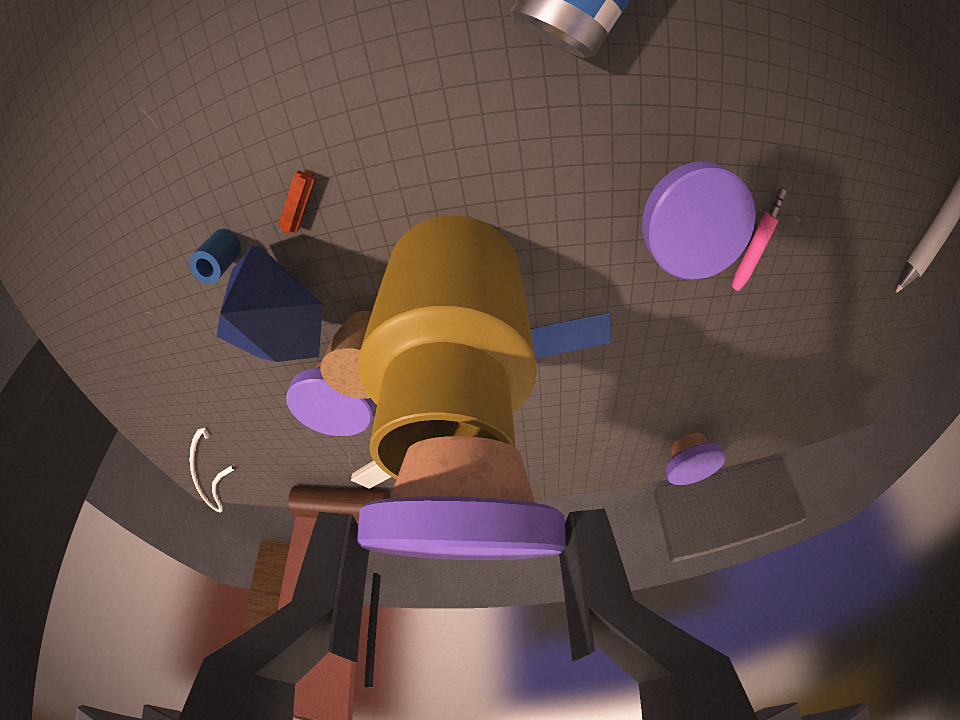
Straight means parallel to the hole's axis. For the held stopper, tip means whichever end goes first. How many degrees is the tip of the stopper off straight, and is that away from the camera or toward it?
13°, toward the camera
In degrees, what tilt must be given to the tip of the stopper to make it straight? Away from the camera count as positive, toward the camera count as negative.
+13°
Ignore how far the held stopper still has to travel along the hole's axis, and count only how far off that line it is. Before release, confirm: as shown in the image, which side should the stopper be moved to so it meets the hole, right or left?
Left
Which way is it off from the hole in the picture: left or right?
Right
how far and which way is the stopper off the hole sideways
5 mm right
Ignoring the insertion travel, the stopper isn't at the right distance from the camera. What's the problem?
It's too close to the camera.
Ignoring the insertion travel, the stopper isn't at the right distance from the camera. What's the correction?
Move it farther from the camera.
